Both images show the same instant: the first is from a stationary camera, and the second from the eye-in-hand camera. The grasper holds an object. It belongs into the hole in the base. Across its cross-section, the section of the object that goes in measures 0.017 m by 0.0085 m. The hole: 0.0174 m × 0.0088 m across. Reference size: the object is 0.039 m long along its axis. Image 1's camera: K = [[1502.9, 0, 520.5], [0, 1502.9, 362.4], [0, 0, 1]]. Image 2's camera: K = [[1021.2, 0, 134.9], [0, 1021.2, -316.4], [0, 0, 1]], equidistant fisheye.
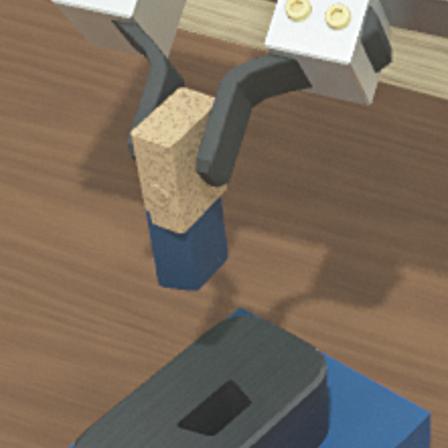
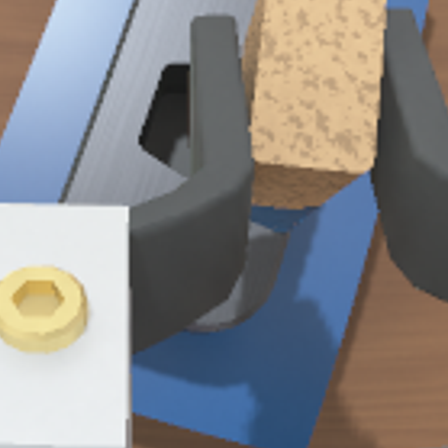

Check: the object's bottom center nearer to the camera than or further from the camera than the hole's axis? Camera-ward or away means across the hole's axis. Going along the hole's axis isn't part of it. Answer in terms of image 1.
further

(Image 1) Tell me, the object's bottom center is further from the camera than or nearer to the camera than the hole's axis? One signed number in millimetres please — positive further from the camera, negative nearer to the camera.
+13.9

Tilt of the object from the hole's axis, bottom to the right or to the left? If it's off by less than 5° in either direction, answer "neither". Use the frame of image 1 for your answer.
neither

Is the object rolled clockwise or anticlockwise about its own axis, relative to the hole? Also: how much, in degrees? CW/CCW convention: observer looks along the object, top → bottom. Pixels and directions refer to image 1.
9° anticlockwise

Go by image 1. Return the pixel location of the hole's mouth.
(217, 410)

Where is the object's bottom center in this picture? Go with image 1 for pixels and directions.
(197, 268)

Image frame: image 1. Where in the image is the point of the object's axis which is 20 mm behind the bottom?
(186, 194)

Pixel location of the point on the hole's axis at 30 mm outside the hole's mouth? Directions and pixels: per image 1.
(205, 311)

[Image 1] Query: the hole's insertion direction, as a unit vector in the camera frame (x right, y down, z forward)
[-0.06, 0.70, 0.72]

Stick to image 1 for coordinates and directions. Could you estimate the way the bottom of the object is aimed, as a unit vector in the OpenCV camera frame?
[-0.05, 0.70, 0.72]

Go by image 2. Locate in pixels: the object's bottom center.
(259, 155)

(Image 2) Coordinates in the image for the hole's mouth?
(181, 112)

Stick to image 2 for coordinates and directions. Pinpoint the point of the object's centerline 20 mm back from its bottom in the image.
(285, 113)

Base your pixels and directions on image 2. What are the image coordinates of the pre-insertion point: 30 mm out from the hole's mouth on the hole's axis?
(190, 52)

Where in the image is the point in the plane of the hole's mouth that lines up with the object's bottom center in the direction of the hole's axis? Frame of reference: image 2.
(236, 194)

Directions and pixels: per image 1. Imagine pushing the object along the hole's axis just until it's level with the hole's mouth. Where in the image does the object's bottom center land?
(209, 365)

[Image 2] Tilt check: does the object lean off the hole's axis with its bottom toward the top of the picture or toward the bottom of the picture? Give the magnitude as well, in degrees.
0°
